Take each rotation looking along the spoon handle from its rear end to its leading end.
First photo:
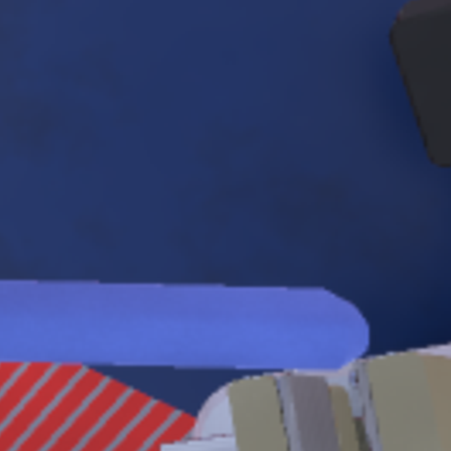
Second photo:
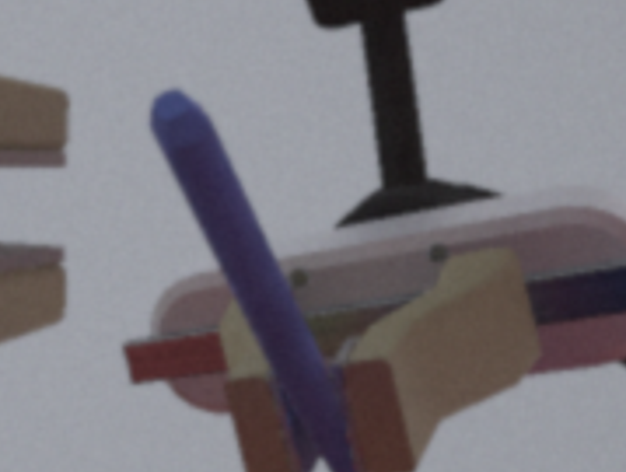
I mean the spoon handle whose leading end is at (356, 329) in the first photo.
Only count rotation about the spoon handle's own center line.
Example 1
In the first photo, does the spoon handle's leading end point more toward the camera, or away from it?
away

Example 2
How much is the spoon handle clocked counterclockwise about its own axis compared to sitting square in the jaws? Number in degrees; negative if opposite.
-27
